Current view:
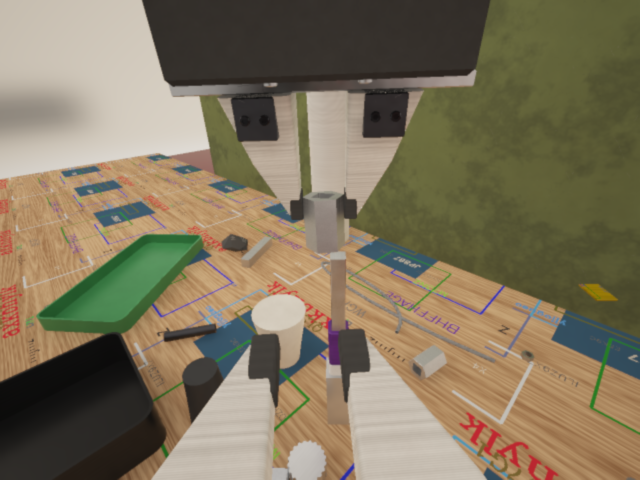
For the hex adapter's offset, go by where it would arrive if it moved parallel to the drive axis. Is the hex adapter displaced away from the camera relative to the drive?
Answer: No
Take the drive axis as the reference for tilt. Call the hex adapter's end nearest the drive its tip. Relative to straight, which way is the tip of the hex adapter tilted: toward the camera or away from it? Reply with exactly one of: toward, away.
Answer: toward
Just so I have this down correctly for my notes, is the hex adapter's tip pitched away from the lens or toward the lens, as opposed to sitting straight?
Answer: Toward
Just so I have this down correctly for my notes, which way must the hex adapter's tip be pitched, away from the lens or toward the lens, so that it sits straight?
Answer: Away
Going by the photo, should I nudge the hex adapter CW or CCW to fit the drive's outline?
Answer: Nudge it 23° CCW.
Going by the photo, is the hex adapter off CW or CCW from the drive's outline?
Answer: It's off 23° CW.
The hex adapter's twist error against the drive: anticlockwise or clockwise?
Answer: The twist error is clockwise.
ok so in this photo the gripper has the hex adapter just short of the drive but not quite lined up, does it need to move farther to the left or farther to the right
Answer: farther to the right
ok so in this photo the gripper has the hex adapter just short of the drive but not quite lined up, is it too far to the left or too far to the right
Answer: too far to the left
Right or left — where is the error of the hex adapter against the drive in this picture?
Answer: Left
